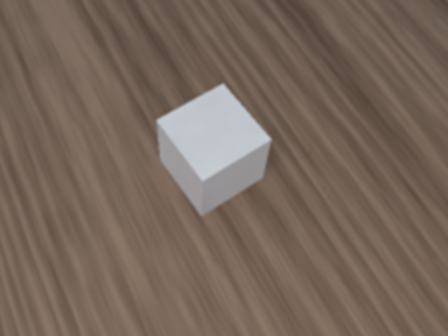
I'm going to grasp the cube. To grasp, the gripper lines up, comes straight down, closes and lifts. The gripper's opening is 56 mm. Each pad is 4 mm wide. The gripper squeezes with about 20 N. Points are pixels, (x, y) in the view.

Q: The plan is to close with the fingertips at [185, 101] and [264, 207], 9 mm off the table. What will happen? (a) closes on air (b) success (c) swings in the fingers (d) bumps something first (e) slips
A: b
